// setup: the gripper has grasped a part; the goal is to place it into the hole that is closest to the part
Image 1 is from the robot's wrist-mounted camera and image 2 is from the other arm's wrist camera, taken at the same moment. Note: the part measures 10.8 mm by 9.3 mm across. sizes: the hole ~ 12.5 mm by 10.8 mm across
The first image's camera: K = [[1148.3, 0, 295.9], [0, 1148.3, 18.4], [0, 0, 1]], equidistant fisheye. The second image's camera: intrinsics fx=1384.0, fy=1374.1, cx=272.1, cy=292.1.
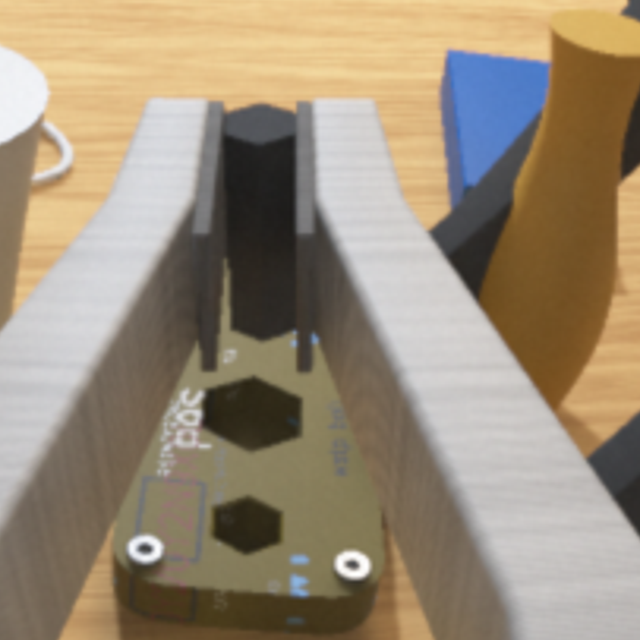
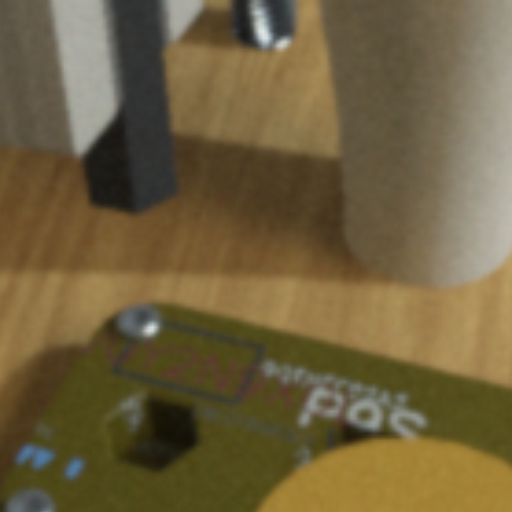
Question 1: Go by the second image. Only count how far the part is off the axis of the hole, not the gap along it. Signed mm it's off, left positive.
-2 mm
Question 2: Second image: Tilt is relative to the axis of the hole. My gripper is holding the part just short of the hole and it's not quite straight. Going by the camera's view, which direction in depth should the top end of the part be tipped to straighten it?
Toward the camera
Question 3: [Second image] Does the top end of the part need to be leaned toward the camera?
Yes
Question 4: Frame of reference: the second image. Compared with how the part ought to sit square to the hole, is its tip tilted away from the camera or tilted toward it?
Toward it
